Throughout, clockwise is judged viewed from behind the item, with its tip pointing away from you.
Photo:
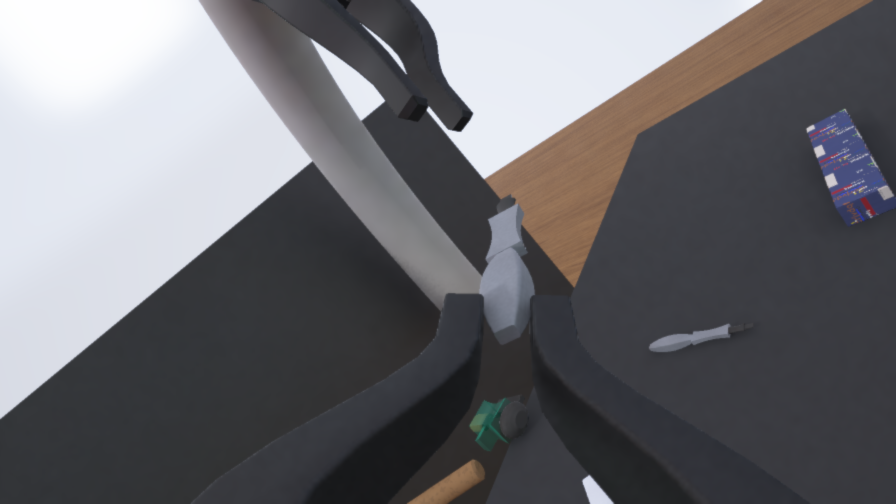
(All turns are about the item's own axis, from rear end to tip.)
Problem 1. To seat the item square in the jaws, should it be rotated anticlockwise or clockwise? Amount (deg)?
30° clockwise
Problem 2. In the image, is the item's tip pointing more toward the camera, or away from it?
away
